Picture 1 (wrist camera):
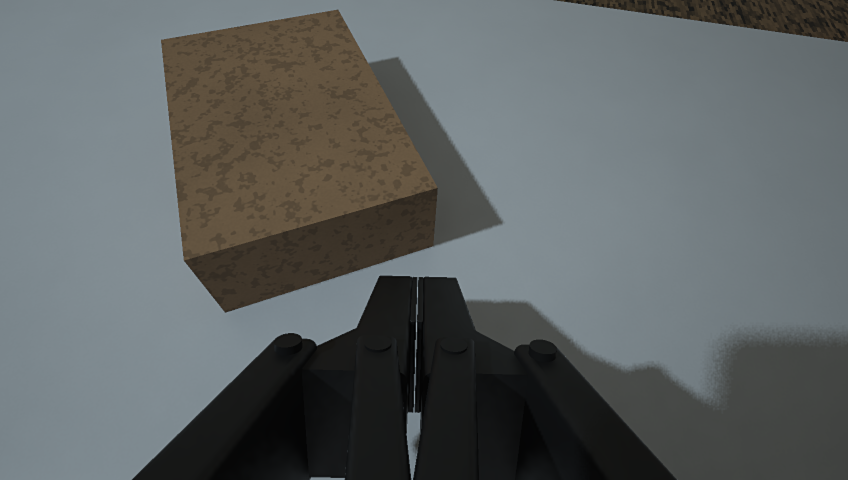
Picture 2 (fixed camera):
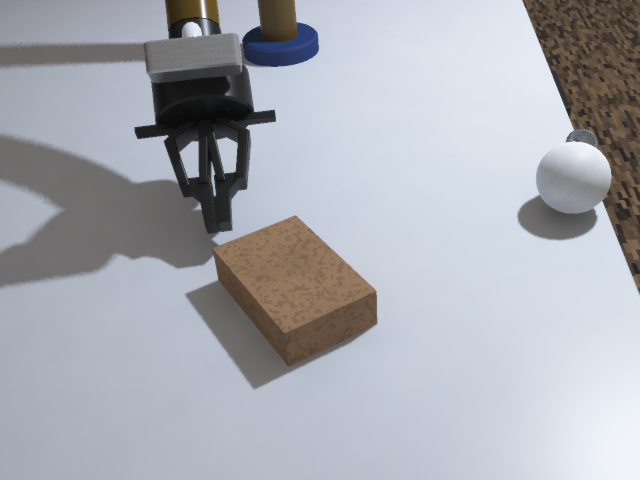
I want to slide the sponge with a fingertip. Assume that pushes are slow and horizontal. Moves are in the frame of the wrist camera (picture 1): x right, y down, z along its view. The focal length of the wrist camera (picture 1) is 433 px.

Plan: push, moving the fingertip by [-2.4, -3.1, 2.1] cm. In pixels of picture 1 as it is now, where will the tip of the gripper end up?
[341, 204]

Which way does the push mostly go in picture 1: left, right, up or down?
up

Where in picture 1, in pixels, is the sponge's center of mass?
[290, 137]

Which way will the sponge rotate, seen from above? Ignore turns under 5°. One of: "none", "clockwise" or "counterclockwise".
none

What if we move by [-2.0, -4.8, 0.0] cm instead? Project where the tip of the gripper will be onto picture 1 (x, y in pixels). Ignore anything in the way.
[339, 131]
